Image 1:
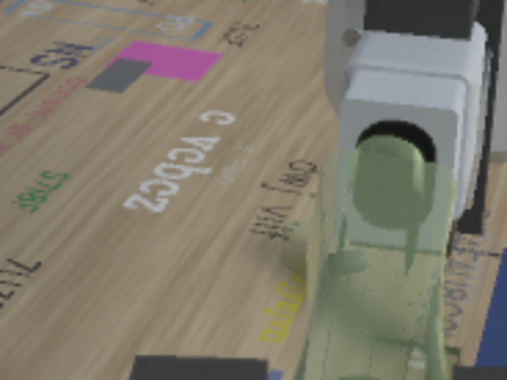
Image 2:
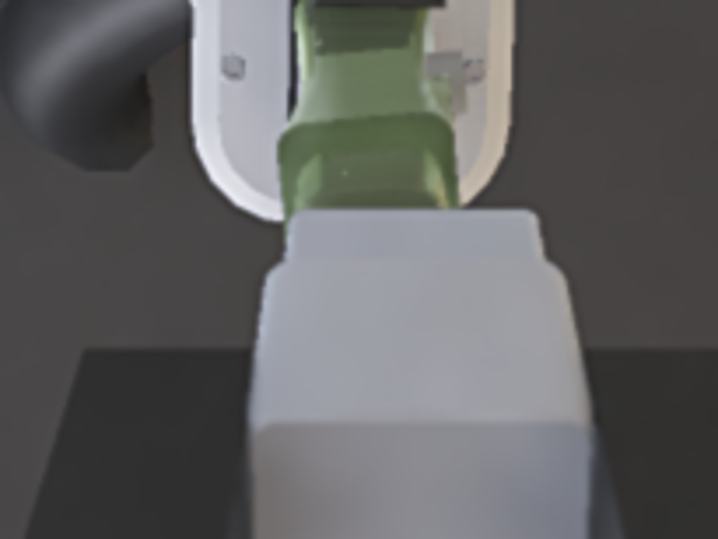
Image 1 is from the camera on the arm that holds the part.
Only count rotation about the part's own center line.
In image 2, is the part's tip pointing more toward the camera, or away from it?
Toward
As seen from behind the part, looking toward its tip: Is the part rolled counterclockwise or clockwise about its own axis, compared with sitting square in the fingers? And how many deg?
Clockwise, 7 degrees
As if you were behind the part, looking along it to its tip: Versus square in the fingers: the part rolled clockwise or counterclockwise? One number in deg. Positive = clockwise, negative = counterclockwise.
7
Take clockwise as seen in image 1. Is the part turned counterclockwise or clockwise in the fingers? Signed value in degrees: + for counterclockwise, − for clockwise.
-7
